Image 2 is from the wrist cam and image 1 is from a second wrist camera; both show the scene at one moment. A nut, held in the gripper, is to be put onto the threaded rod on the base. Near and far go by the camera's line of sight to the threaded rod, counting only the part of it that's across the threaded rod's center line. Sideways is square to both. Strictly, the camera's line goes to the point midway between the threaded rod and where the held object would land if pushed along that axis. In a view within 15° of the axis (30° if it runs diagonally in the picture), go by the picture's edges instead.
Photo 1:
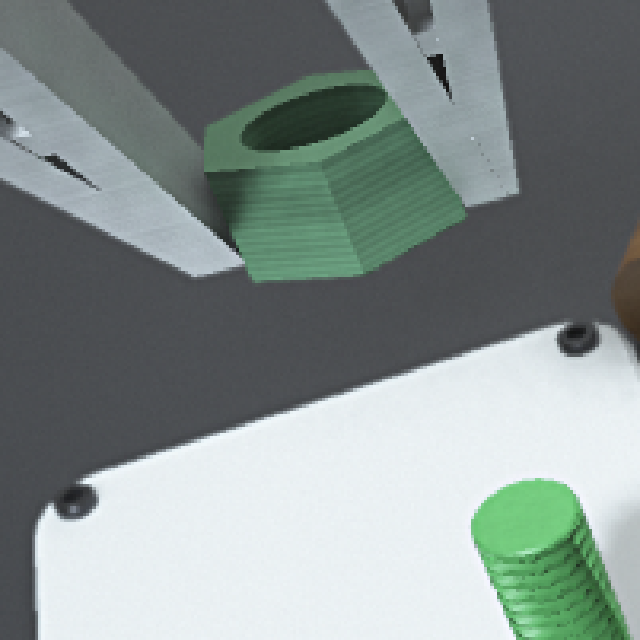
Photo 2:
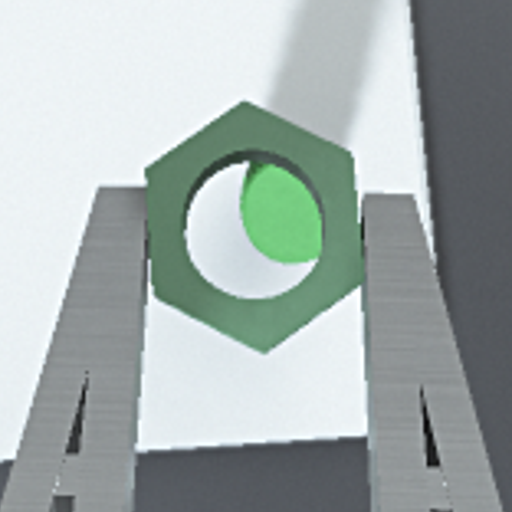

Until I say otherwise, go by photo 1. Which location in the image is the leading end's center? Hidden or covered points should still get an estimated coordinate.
(357, 228)
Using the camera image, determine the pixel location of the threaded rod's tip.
(523, 514)
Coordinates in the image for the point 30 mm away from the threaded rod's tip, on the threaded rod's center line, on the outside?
(400, 212)
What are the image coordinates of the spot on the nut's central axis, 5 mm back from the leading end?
(332, 164)
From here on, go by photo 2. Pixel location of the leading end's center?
(254, 232)
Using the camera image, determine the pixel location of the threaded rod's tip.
(292, 210)
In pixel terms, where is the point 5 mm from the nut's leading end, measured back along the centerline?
(253, 227)
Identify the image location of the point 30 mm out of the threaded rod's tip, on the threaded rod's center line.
(298, 245)
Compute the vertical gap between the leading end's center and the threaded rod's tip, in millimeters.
29.1 mm
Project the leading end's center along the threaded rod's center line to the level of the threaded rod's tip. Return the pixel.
(255, 200)
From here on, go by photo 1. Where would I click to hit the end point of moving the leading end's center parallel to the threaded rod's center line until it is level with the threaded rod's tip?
(483, 518)
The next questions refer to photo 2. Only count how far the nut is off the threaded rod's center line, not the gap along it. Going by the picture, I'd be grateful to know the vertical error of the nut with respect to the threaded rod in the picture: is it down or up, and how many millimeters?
Up, 0.9 mm
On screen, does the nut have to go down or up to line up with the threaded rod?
Down
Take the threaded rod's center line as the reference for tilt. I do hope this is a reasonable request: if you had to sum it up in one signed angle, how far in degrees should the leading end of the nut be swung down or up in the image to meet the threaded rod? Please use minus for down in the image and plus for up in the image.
+10°
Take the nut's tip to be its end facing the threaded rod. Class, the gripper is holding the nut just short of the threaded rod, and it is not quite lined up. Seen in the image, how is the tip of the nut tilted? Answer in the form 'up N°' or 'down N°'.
down 10°
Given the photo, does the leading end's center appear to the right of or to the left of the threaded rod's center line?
left
